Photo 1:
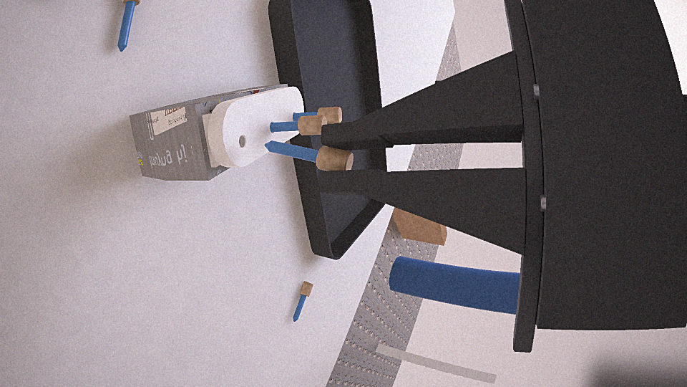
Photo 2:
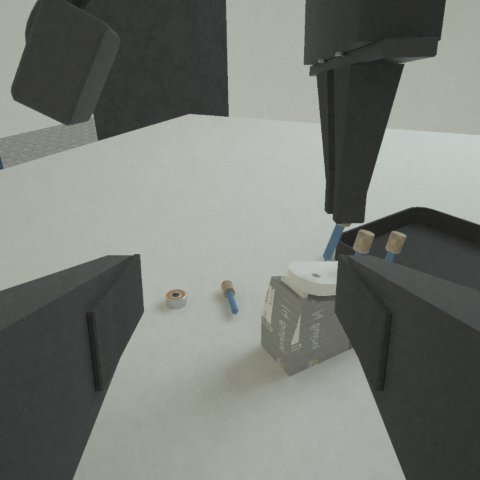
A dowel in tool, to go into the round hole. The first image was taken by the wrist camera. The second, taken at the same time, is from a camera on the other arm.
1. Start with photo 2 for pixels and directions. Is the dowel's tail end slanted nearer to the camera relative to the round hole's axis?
yes

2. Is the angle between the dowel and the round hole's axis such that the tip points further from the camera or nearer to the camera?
further

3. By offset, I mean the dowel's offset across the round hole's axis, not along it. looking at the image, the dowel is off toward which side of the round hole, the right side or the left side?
the right side

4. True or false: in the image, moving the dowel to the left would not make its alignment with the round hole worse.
True

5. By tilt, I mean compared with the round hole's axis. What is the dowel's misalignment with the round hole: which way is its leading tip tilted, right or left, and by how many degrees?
Left, 4 degrees

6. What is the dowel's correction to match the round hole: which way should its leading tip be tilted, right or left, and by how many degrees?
Right, 4 degrees

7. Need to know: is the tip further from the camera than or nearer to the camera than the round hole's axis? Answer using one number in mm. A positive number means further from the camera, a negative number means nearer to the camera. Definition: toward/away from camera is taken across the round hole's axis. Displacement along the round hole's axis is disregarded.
-1
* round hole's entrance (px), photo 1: (242, 141)
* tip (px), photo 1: (265, 144)
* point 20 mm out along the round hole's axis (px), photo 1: (283, 139)
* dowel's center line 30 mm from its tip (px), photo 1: (328, 159)
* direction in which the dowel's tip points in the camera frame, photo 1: [-0.93, -0.25, 0.26]
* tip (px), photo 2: (325, 261)
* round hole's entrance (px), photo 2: (316, 275)
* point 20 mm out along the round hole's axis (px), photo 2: (325, 244)
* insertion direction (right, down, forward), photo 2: [-0.22, 0.92, 0.32]
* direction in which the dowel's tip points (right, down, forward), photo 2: [-0.23, 0.82, 0.52]
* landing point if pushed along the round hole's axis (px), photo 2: (320, 276)
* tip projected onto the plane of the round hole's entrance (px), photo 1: (244, 145)
